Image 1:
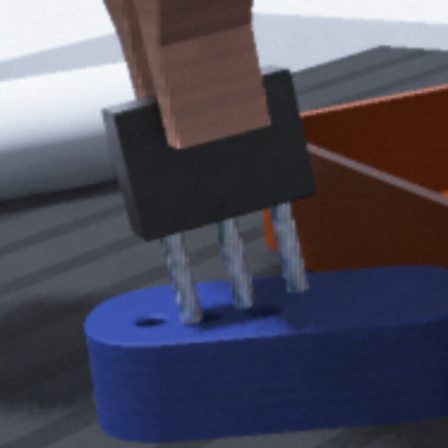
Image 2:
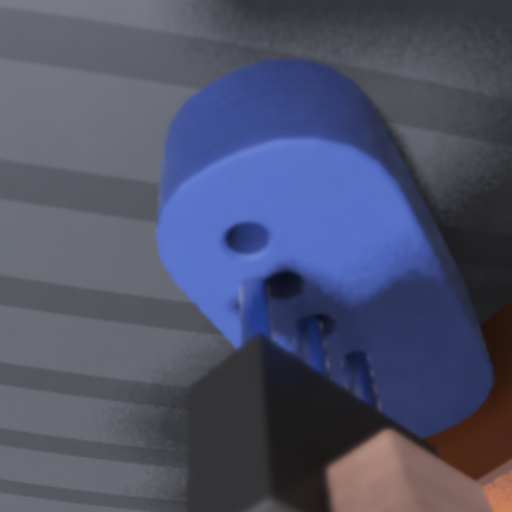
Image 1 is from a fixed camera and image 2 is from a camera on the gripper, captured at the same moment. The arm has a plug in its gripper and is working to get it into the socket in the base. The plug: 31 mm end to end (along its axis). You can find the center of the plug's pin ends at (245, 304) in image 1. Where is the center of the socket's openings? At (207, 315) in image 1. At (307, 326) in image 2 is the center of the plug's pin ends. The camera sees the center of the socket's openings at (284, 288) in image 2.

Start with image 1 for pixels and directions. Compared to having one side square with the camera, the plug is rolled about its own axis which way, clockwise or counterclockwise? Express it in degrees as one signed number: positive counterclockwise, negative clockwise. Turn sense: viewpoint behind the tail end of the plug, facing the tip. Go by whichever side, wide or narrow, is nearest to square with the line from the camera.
12

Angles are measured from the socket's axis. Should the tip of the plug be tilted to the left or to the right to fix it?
The tip should be tilted to the left.

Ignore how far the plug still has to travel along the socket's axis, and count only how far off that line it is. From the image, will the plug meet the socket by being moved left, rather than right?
Yes

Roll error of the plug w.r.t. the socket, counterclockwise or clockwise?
counterclockwise

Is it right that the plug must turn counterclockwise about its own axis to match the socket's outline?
no

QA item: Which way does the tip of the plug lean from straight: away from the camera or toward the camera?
The tip leans 4° toward the camera.

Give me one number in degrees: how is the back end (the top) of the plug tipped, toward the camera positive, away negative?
-4°
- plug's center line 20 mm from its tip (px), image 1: (213, 168)
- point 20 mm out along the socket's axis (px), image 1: (191, 179)
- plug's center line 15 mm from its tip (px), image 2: (322, 430)
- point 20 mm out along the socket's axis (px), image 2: (301, 452)
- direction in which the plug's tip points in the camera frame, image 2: [-0.04, -0.51, 0.86]
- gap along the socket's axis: 1 mm
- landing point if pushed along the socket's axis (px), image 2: (306, 318)
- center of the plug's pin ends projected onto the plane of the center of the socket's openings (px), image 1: (246, 312)
